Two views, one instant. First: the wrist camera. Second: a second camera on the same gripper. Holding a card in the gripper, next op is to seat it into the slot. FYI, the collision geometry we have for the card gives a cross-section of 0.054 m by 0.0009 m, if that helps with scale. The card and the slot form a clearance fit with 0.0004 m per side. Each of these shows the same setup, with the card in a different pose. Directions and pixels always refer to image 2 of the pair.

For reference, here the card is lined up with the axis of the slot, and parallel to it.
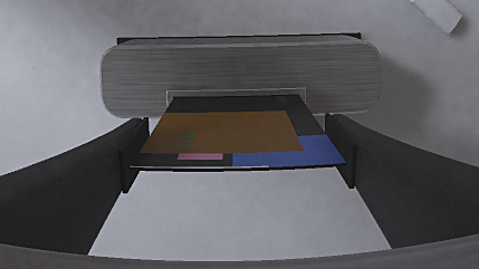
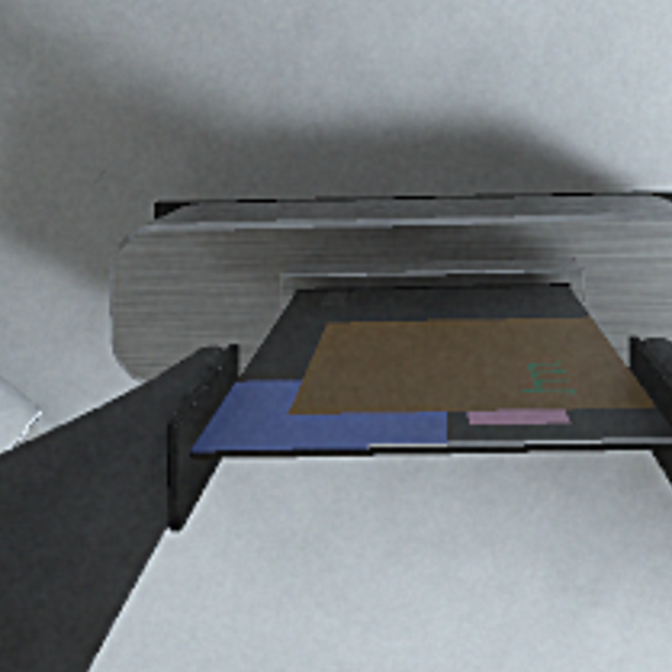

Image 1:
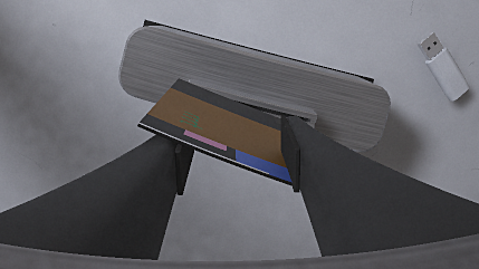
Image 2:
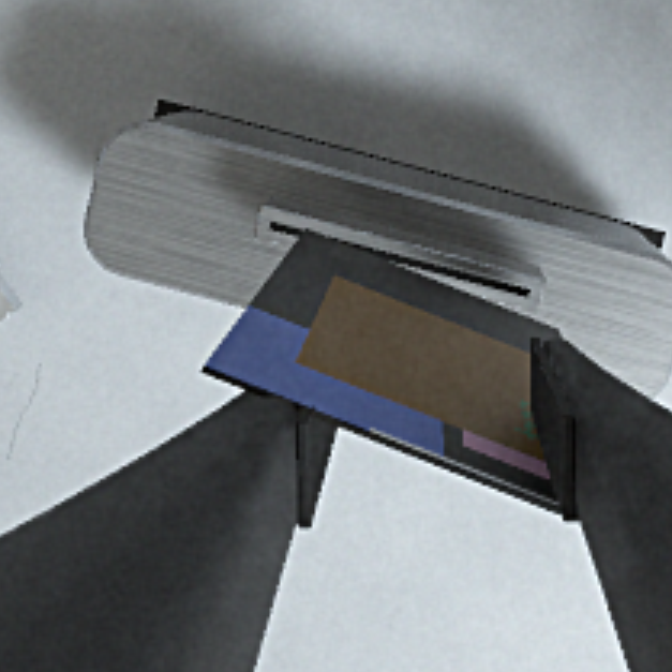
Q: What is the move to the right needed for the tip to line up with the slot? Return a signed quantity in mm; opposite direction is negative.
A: -6.6

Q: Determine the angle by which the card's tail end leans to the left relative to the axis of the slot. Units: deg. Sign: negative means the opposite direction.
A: 0

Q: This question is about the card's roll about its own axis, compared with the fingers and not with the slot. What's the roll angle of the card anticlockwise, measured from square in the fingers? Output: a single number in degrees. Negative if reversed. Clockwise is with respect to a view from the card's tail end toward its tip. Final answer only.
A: -23

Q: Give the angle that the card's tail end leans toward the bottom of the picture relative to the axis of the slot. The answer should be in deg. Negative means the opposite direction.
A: 0

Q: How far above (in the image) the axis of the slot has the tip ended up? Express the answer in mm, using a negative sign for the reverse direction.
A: -2.9

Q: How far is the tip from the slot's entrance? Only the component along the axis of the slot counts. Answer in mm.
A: Unclear at this size: probably 0 to 10 mm. A closer look would help.

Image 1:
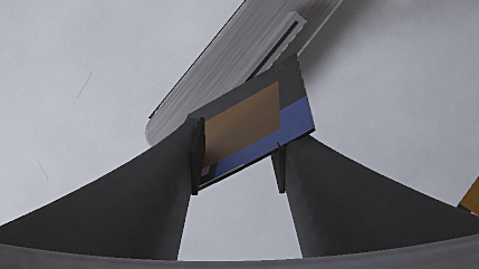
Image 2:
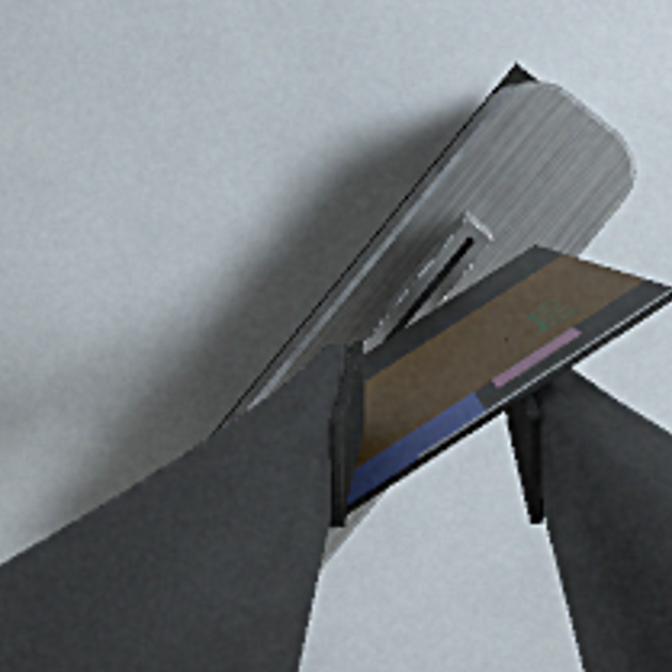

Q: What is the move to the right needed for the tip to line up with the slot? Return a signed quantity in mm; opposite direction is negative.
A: -7.2

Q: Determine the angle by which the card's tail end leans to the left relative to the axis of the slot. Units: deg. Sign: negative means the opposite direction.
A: -5

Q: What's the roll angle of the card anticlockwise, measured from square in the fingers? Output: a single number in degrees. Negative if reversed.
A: 31

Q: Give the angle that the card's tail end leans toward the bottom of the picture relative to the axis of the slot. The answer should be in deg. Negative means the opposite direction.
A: -6

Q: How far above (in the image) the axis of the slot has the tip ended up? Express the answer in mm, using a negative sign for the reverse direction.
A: 6.0

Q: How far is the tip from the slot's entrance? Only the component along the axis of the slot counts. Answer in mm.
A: Unclear at this size: probably 0 to 10 mm. A closer look would help.

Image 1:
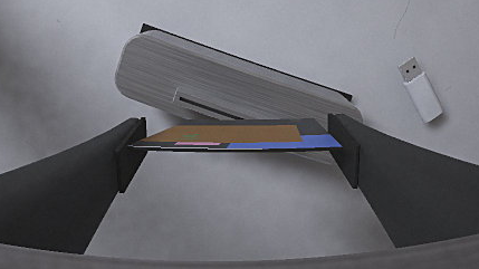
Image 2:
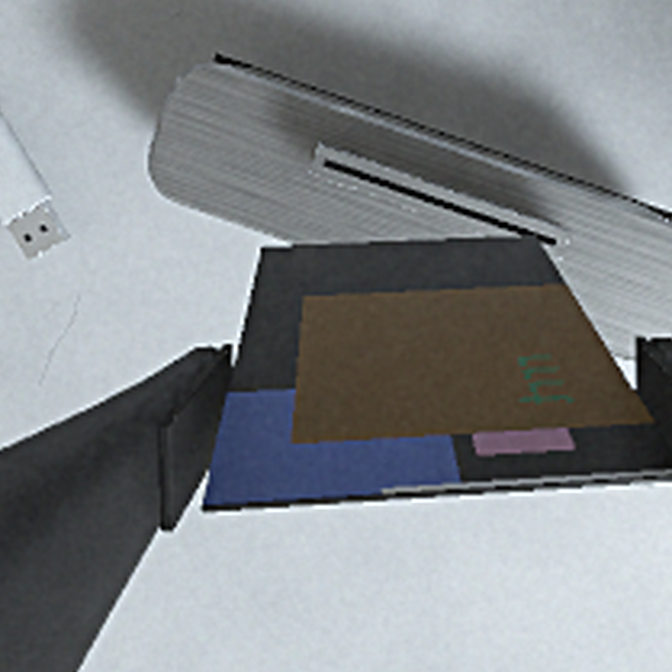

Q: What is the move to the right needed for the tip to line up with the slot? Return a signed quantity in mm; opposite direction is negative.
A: 8.1

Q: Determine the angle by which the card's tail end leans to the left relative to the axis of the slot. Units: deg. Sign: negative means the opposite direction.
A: -5

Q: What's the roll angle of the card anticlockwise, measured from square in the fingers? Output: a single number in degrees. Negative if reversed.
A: 0

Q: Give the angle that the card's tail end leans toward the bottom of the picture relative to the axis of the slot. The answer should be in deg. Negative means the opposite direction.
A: 10

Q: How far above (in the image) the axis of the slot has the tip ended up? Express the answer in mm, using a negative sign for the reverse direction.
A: -4.9

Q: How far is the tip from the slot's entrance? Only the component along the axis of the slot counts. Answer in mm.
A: 25.6 mm

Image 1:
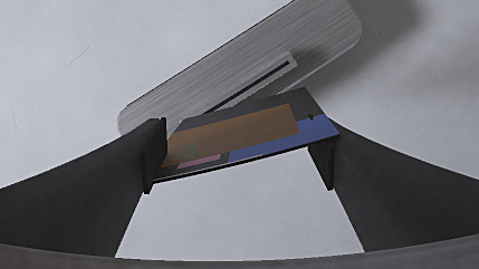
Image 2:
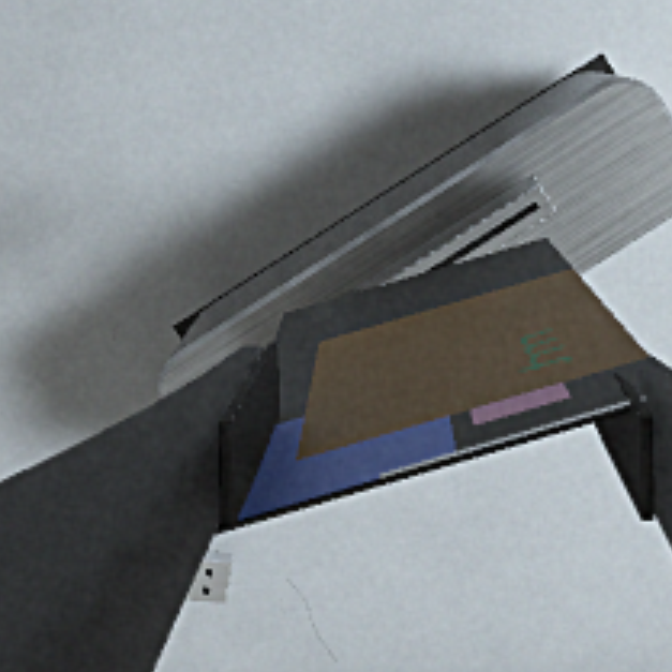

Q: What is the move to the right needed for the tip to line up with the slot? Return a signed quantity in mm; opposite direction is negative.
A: 2.9

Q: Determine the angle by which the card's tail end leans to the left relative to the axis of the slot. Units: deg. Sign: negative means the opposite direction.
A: -1

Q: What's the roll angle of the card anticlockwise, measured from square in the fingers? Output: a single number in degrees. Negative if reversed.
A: 14

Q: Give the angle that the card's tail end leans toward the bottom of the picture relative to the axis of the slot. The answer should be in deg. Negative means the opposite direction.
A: -1

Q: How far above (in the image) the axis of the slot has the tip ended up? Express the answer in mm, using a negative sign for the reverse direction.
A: 2.7

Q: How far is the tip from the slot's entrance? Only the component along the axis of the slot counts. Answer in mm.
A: Unclear at this size: probably 0 to 17 mm. A closer look would help.
